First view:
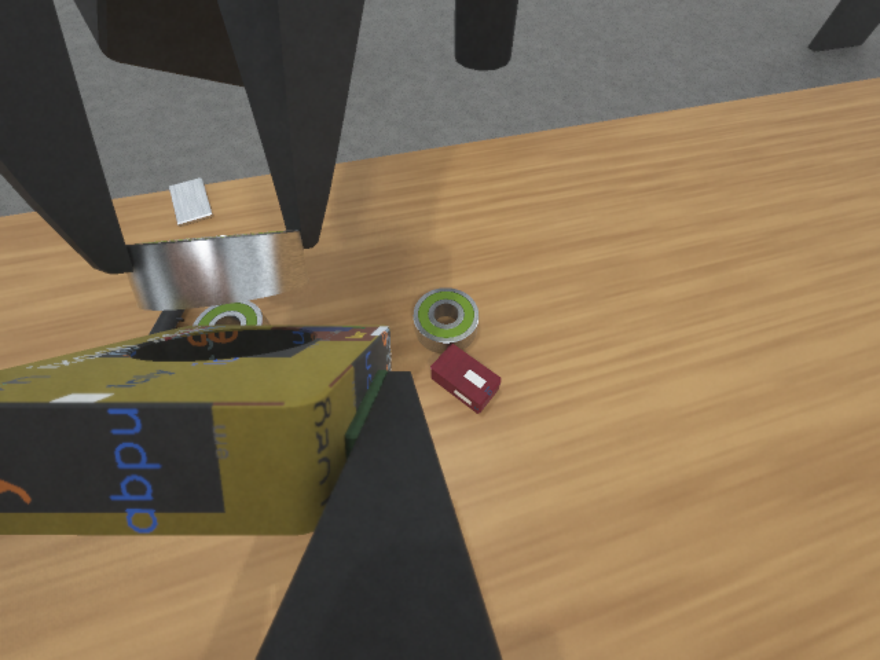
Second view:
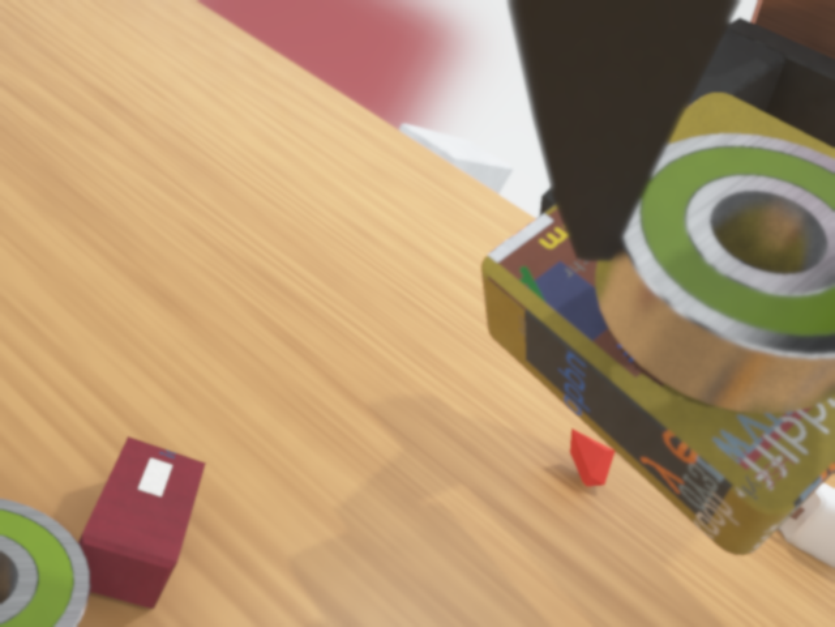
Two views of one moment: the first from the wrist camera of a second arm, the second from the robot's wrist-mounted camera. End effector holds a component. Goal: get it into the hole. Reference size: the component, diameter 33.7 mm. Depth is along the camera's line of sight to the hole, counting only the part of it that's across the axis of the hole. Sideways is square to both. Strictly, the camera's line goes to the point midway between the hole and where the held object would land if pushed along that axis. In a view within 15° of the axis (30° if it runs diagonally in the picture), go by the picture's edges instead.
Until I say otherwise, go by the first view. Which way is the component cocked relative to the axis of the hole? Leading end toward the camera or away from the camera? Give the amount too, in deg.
Away, 4°
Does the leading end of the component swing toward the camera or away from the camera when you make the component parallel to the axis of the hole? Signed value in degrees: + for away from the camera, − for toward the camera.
-4
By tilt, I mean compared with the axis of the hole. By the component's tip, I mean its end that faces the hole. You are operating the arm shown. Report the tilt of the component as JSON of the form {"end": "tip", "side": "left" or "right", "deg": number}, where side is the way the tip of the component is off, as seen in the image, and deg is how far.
{"end": "tip", "side": "right", "deg": 7}
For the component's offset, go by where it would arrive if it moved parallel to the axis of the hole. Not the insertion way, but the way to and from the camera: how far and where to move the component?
6.5 mm closer to the camera
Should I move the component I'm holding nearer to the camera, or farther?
I should move it nearer.
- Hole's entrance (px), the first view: (232, 340)
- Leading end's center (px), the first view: (231, 291)
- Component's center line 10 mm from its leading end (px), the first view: (219, 246)
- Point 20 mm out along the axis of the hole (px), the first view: (221, 245)
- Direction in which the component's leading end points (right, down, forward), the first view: [0.08, 0.95, 0.31]
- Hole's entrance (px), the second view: (726, 302)
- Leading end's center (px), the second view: (728, 295)
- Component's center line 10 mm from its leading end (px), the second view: (760, 242)
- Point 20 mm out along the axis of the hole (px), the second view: (762, 206)
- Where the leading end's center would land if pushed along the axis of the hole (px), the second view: (712, 338)
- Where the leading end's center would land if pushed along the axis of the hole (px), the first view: (236, 335)
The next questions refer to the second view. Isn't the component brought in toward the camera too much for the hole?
Yes
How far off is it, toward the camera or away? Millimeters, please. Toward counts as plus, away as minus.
+6.6 mm
